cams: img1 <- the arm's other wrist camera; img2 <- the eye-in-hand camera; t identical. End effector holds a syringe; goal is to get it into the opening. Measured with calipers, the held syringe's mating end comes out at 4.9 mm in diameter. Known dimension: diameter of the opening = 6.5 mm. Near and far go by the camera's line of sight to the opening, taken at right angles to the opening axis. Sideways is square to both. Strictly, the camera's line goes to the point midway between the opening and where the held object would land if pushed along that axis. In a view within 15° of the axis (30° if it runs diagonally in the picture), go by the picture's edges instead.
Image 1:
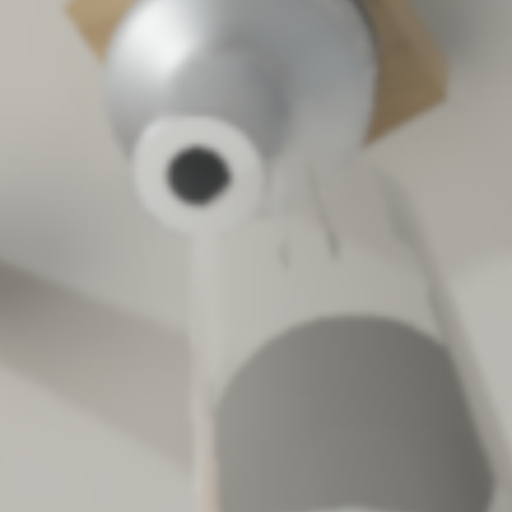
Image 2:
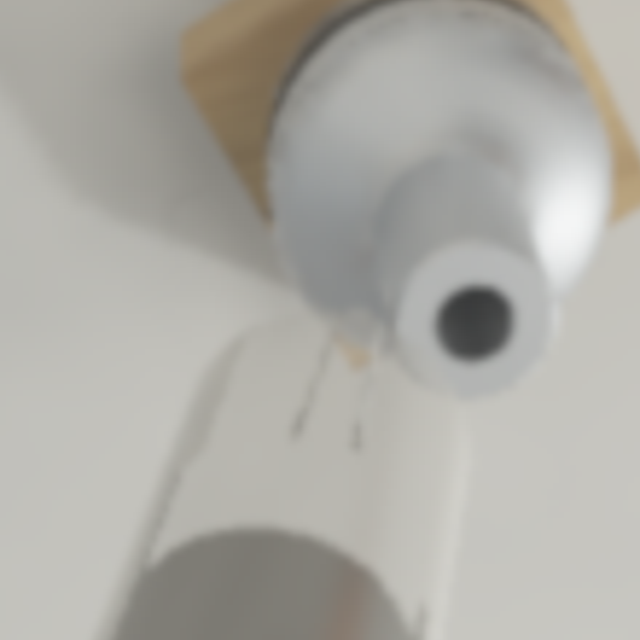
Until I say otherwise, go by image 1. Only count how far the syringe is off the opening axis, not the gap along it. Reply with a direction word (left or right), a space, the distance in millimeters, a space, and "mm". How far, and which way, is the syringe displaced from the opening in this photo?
right 8 mm
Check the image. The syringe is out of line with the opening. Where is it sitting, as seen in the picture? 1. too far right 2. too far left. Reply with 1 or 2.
1
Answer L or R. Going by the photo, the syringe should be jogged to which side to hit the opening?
L
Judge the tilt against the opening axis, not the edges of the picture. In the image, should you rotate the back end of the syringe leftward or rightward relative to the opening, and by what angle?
Leftward, 9.3°
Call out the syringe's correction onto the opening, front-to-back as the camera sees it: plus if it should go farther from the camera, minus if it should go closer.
+4 mm
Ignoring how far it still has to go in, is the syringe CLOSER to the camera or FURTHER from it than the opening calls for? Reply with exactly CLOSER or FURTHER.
CLOSER
